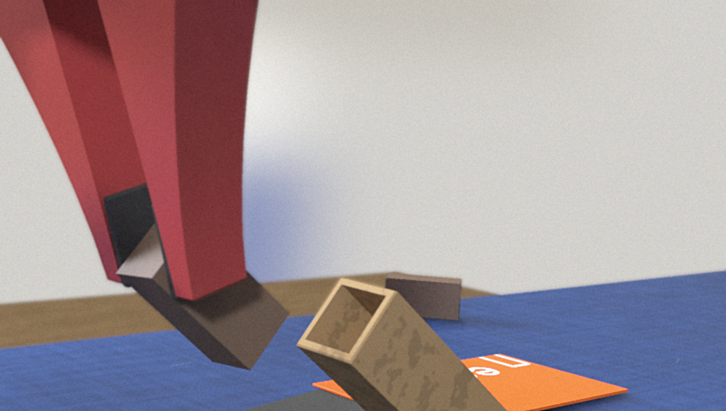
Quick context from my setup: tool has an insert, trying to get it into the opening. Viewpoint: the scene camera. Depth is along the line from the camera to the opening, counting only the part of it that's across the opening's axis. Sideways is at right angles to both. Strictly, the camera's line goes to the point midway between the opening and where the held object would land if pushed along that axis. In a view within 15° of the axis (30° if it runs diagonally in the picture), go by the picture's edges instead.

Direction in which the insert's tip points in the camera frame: [0.58, 0.65, 0.48]
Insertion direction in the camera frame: [0.55, 0.61, 0.57]
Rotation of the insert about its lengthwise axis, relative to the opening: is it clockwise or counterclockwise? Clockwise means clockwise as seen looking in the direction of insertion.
Counterclockwise
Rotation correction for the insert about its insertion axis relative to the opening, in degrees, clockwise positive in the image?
+3
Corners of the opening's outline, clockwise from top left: x=341, y=284, x=386, y=296, x=348, y=353, x=304, y=339
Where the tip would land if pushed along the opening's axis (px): x=282, y=367
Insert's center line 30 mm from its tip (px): x=156, y=247
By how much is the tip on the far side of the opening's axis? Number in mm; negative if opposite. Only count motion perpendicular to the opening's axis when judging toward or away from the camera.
4.1
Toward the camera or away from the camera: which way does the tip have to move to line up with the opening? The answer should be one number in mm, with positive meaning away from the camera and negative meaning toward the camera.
-4.1
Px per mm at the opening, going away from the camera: 2.9
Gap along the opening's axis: 11.4 mm
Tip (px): x=250, y=337
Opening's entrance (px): x=345, y=317
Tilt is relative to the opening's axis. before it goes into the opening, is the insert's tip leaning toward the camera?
yes
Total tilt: 6°
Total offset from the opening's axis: 17.4 mm
